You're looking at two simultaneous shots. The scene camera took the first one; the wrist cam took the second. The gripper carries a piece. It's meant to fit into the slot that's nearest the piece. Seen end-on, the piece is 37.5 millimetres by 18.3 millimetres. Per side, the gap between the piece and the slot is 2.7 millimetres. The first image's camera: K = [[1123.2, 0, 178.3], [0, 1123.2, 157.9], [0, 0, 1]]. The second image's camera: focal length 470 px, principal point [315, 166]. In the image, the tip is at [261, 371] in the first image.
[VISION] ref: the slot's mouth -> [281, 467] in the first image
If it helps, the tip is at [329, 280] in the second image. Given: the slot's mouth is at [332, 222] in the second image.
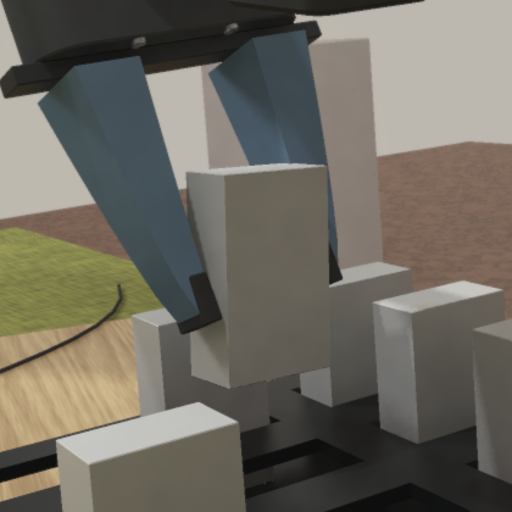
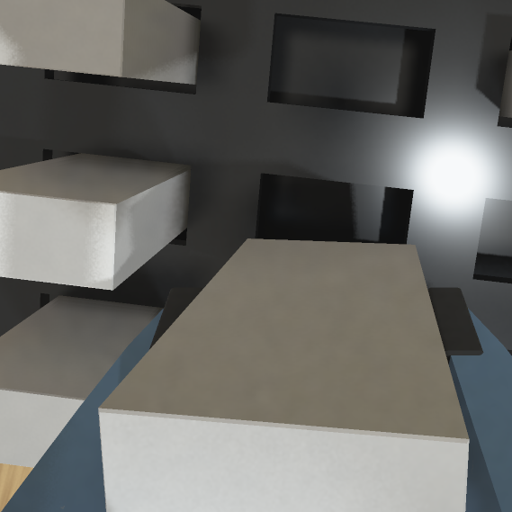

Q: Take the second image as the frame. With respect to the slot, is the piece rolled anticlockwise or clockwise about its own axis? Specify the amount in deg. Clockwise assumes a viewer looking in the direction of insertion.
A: Anticlockwise, 6°

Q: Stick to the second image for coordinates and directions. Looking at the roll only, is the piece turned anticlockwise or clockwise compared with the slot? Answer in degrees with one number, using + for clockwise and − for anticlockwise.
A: -6

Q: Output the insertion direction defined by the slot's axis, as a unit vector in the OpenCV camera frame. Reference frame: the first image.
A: [0.08, 0.99, 0.12]

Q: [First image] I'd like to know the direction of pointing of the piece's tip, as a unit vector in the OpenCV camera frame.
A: [0.03, 1.00, 0.07]

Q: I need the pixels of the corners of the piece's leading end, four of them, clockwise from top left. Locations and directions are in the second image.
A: [247, 238], [415, 244], [412, 322], [249, 313]

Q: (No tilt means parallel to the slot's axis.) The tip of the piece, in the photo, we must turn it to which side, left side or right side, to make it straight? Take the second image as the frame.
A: left

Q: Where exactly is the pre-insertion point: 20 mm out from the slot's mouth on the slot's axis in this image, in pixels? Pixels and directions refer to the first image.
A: [276, 401]

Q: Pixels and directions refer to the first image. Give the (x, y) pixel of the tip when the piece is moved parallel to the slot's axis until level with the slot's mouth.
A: [268, 461]

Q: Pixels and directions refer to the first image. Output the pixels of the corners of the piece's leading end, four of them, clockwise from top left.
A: [191, 376], [290, 355], [330, 366], [229, 389]

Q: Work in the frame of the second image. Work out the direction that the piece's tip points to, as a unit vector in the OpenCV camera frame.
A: [0.12, -0.15, 0.98]

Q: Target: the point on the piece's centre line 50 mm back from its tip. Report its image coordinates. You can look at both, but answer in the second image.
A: [291, 437]

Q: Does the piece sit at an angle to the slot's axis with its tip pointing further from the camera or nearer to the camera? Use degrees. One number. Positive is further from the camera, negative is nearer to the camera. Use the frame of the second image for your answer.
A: -1

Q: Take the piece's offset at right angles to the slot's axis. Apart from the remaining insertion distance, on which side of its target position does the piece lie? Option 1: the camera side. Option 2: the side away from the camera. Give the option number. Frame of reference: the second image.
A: 2

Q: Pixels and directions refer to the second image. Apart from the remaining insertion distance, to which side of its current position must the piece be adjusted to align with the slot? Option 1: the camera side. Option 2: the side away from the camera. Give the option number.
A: 1

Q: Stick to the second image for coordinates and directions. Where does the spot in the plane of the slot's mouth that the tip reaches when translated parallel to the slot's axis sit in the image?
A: [331, 243]

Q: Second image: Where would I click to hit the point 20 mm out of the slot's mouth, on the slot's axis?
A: [331, 243]
